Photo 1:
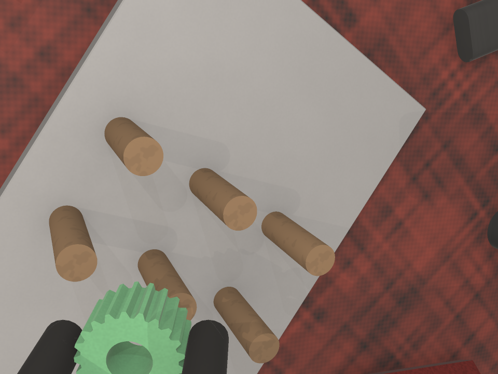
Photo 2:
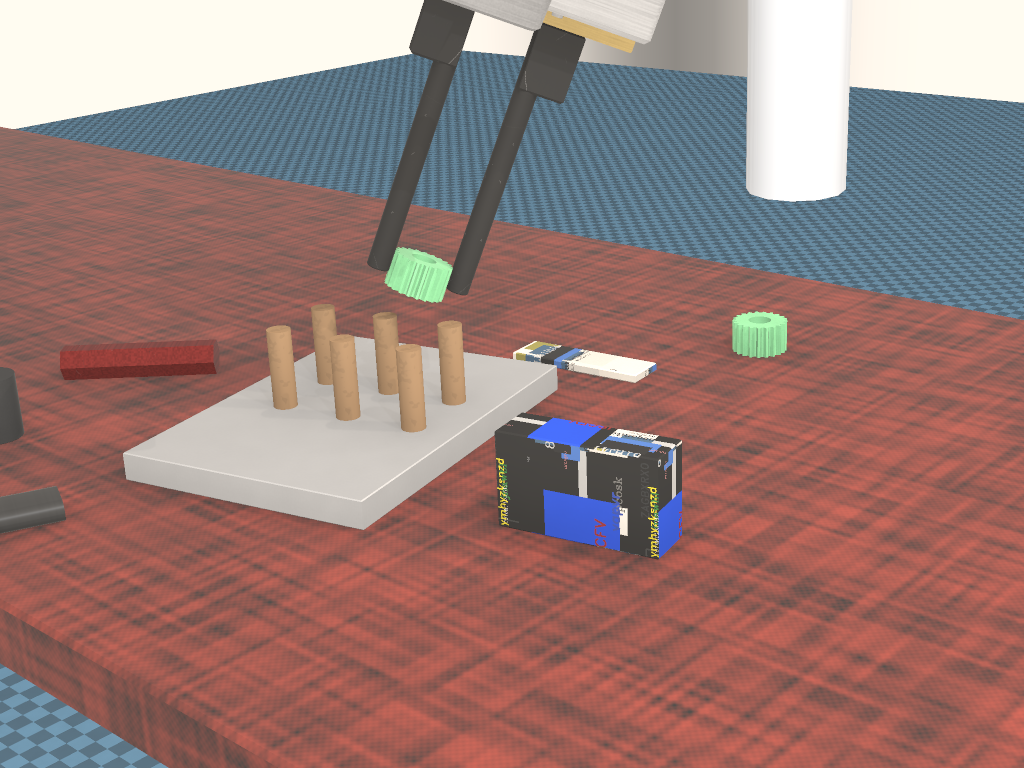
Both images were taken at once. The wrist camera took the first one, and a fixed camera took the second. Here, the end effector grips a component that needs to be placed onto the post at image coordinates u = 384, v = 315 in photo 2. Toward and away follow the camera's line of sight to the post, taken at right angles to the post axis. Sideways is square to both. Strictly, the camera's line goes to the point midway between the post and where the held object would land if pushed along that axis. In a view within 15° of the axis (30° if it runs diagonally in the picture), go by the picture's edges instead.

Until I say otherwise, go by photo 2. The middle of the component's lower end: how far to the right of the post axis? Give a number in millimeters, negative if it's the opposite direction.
+13.7

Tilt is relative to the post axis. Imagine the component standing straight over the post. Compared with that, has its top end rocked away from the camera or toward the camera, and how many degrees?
Away from the camera, 1.9 degrees.

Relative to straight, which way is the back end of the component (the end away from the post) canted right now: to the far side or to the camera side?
Far side

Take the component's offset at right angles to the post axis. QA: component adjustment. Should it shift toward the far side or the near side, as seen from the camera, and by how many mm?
Far side, 3.1 mm

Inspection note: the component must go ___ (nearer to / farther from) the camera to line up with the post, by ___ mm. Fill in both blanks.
Farther from, 3.1 mm
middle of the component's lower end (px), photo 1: [141, 327]
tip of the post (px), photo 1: [179, 309]
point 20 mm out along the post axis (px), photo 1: [198, 343]
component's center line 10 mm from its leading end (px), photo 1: [133, 348]
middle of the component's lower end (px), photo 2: [413, 290]
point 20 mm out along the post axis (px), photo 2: [381, 273]
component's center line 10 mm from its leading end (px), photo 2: [420, 270]
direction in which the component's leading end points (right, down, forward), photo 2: [-0.33, 0.91, 0.27]
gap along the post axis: 11.9 mm
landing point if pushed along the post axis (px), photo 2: [415, 315]
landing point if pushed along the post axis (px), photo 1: [133, 307]
